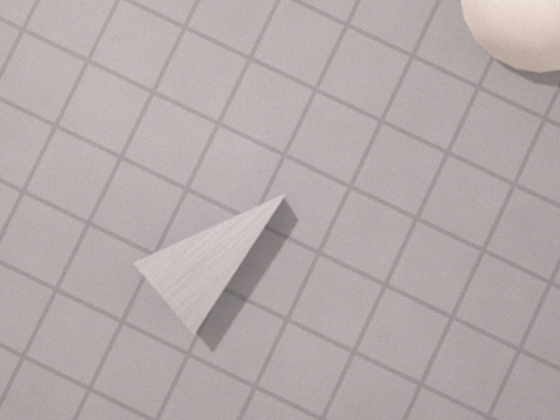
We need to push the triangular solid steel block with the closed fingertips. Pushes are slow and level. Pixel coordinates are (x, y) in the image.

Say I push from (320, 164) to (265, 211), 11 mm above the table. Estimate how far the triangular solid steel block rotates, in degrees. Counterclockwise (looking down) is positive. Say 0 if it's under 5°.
0
